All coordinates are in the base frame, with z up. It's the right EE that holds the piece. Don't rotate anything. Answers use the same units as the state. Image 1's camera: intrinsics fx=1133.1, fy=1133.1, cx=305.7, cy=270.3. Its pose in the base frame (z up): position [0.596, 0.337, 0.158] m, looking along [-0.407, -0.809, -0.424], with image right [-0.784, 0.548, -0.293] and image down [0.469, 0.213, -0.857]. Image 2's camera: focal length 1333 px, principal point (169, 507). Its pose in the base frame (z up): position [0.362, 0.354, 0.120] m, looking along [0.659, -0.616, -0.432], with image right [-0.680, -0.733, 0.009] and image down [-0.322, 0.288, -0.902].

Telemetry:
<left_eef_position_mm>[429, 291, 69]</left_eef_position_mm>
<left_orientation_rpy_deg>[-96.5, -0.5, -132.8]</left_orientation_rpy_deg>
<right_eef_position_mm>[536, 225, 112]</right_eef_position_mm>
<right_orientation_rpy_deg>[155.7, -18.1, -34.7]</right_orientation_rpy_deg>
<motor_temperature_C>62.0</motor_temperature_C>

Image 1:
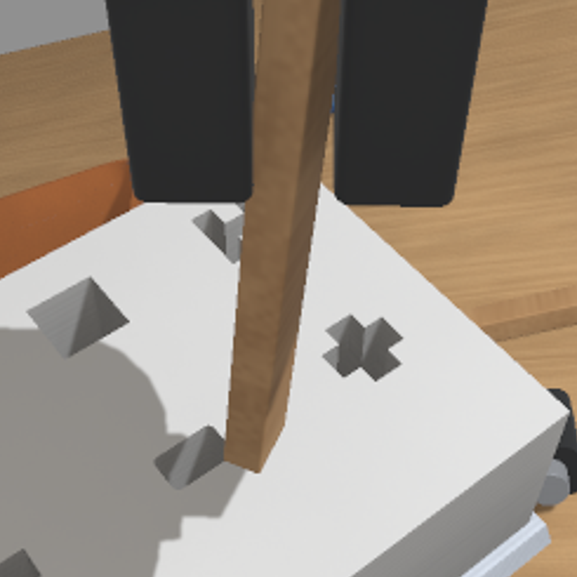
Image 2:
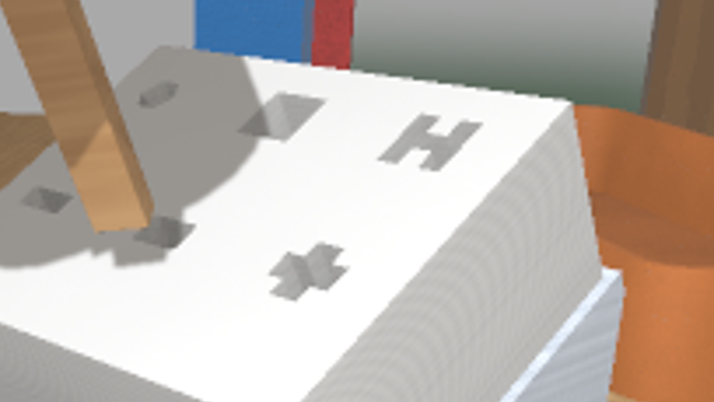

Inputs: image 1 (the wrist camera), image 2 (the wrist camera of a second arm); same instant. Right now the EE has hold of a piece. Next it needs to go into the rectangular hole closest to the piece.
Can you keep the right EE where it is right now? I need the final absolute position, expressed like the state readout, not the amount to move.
[536, 225, 112]
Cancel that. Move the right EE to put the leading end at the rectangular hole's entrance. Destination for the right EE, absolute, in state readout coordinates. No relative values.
[541, 210, 106]
